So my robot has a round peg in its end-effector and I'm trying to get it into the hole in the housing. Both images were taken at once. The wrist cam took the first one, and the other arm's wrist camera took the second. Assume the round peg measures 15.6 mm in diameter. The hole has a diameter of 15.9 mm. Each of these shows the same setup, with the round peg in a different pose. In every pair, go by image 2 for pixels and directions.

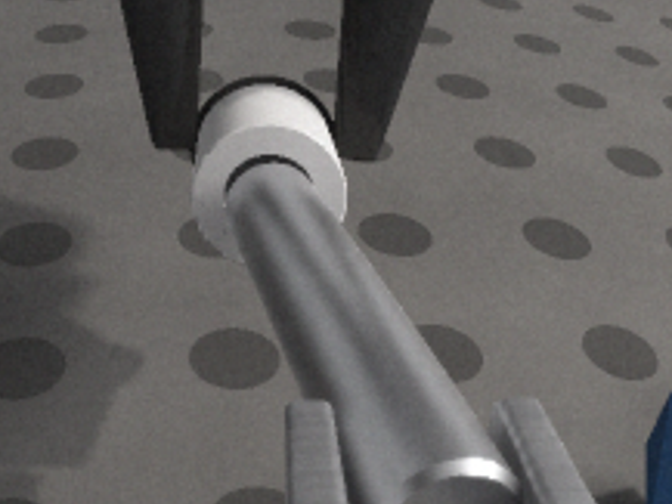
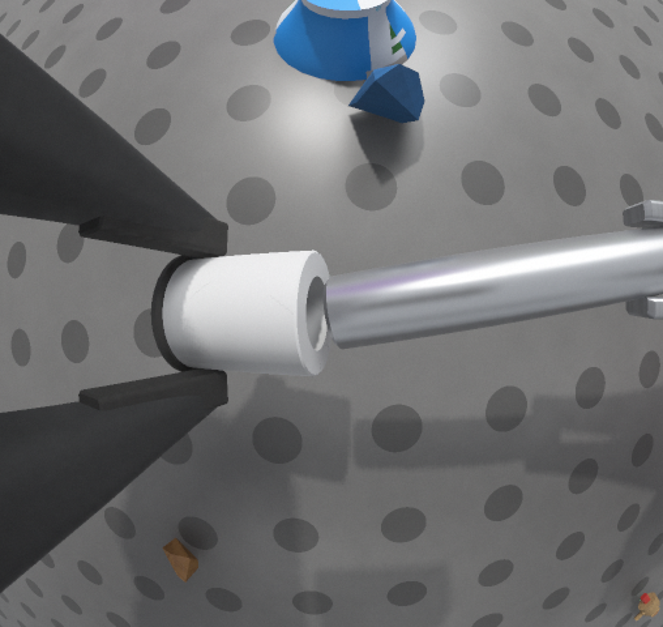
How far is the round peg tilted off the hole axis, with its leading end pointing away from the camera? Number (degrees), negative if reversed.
0.2

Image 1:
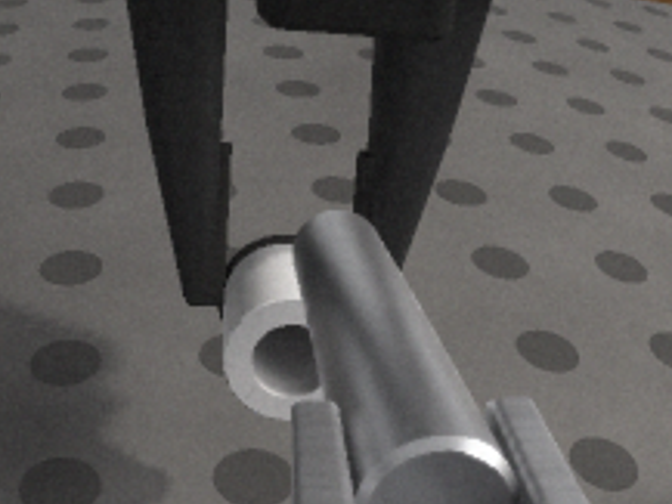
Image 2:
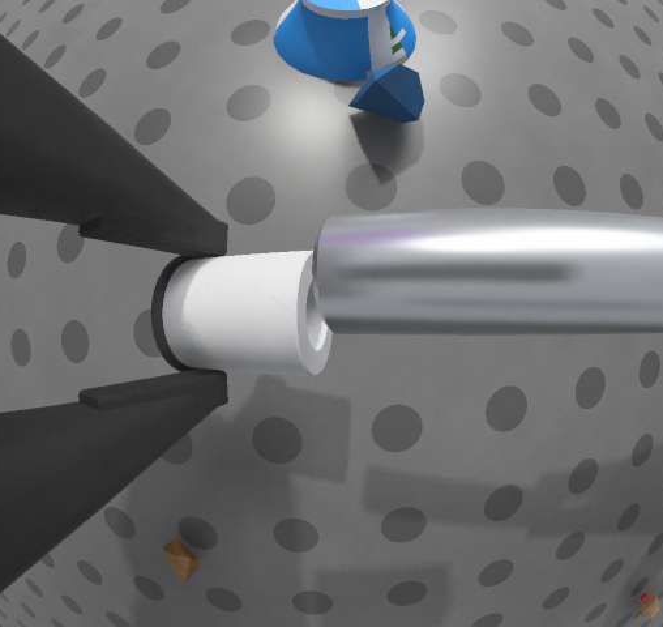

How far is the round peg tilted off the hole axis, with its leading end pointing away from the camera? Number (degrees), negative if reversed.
4.0
